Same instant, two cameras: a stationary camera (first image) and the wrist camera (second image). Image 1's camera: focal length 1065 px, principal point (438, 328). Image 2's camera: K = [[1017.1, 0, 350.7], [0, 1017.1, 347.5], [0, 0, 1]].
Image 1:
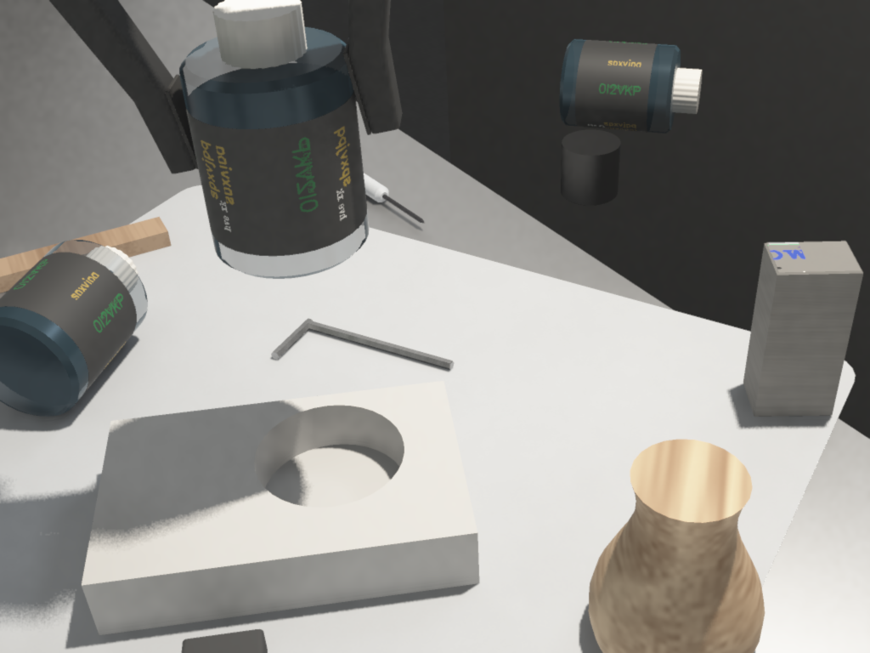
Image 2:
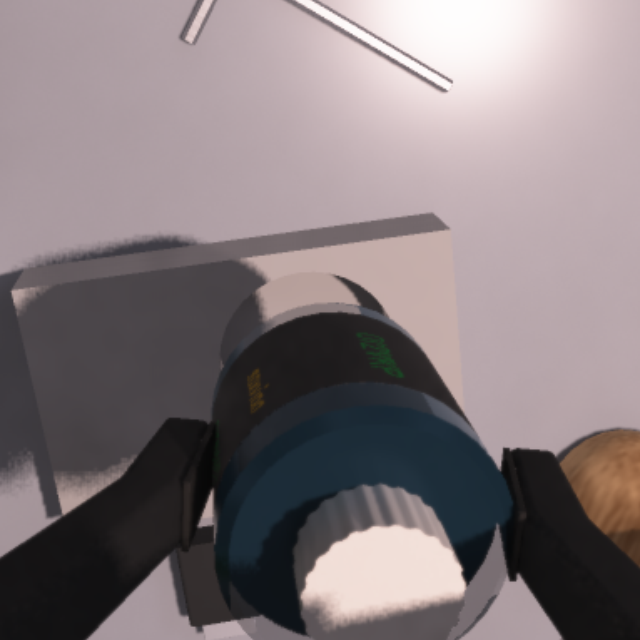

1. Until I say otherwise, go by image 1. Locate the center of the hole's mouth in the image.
(329, 453)

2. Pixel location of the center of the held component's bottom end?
(293, 241)

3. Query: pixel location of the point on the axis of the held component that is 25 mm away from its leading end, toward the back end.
(280, 162)

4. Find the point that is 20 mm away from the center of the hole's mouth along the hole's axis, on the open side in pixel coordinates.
(322, 404)

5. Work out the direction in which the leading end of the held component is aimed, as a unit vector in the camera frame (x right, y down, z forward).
[0.05, 0.82, 0.57]

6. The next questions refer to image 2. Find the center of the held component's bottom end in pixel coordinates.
(325, 408)

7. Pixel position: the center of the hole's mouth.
(309, 358)

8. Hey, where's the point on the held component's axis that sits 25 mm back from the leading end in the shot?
(342, 462)

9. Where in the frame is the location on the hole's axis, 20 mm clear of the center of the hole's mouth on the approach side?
(318, 386)

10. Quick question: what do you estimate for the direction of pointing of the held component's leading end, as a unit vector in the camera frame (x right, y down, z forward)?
[-0.14, -0.31, 0.94]

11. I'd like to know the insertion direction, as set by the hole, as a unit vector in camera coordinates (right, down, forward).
[-0.14, -0.33, 0.93]

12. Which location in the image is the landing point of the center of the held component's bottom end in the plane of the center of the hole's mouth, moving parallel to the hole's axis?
(293, 306)

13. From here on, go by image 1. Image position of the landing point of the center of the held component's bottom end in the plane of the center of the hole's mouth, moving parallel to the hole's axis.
(319, 423)

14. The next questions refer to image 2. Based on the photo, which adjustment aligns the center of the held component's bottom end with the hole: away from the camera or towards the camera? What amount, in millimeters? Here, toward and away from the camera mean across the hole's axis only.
14.9 mm away

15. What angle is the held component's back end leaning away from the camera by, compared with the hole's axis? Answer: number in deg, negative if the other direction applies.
-0.8

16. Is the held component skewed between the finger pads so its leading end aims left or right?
left

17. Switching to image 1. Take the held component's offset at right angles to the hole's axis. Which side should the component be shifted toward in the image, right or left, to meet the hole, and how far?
Right, 1.7 mm
